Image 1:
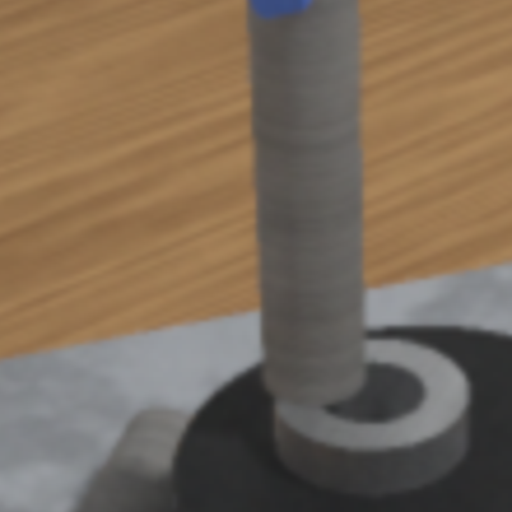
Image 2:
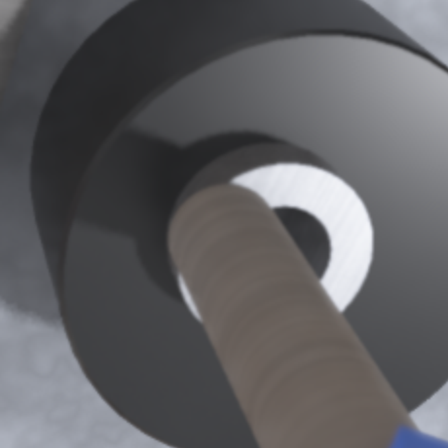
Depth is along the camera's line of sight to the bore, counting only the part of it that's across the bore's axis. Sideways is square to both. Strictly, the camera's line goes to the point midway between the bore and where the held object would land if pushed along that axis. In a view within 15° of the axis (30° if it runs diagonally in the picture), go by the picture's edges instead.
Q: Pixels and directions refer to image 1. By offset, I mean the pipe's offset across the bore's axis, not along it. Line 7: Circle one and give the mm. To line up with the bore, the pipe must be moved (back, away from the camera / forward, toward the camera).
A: Forward, toward the camera, 5 mm
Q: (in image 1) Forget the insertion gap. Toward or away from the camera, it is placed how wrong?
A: Too far away from the camera
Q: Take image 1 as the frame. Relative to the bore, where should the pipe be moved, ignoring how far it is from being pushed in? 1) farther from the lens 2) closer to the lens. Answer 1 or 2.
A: 2
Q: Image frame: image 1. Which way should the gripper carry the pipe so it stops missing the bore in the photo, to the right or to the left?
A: It should carry it to the right.
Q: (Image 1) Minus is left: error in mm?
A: -9 mm
